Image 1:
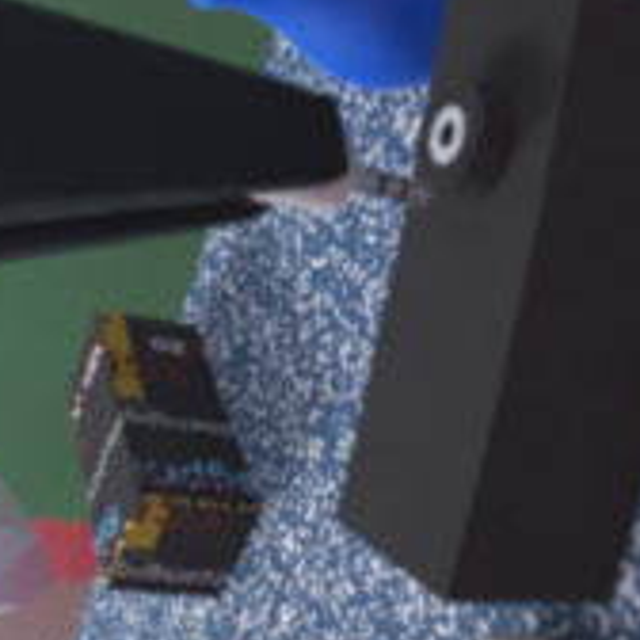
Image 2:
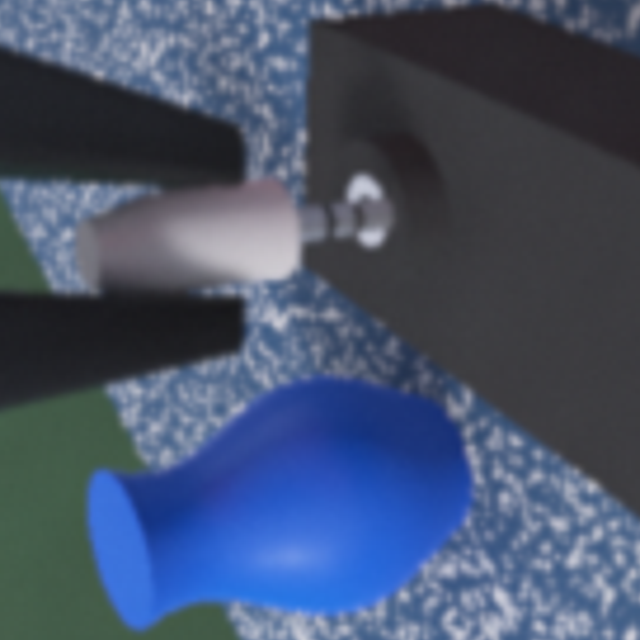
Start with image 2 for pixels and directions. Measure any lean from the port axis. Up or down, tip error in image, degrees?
Down 2°
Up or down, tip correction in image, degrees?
Up 2°
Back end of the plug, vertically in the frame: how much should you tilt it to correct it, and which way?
2°, down
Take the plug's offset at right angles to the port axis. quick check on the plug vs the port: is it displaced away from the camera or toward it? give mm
toward the camera, 9 mm
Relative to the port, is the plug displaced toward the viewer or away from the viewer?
Toward the viewer
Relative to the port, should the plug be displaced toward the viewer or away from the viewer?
Away from the viewer
